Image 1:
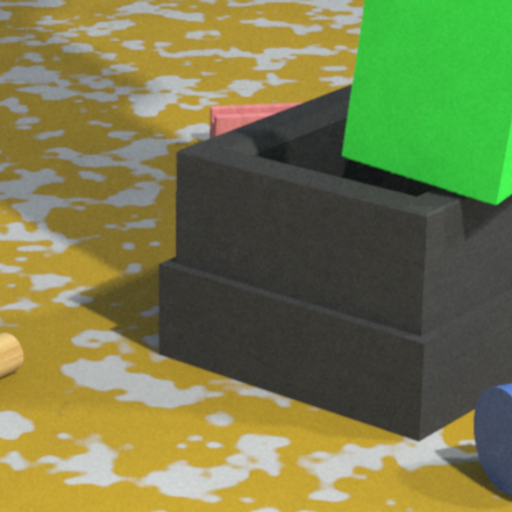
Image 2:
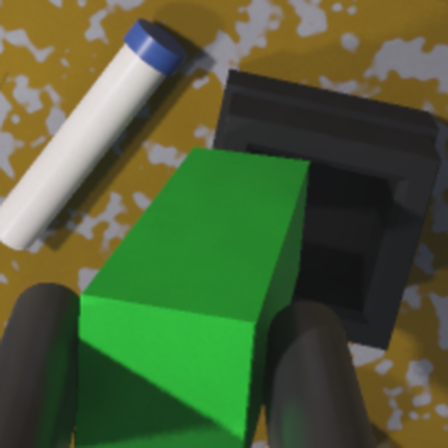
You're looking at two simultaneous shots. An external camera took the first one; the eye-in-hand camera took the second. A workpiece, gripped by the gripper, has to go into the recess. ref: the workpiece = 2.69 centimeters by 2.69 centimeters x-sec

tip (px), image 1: x=454, y=156
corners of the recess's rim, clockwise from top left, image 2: x=254, y=152, x=399, y=184, x=363, y=315, x=223, y=283
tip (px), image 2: x=246, y=208
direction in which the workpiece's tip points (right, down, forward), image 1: [-0.06, 0.88, 0.47]
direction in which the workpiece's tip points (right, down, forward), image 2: [0.24, -0.21, 0.95]

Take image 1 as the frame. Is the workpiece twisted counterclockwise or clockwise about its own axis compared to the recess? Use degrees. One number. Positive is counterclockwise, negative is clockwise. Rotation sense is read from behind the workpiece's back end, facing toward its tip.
8

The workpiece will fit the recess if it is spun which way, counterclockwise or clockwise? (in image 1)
clockwise

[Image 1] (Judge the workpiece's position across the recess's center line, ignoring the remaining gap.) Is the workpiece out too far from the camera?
No
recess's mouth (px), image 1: x=385, y=143
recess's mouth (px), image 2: x=309, y=235
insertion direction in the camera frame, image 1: [0.02, 0.92, 0.40]
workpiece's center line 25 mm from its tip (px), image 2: x=228, y=246
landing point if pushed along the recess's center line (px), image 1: x=454, y=168
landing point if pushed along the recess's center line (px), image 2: x=246, y=205
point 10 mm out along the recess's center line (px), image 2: x=310, y=251

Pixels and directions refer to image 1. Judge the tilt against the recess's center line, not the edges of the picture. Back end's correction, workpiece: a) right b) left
b

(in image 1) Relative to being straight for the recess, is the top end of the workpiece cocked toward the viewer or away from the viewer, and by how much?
Toward the viewer, 4°

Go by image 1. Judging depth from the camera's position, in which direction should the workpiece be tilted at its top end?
Away from the camera's position
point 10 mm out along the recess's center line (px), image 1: x=388, y=85
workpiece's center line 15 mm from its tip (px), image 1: x=469, y=69
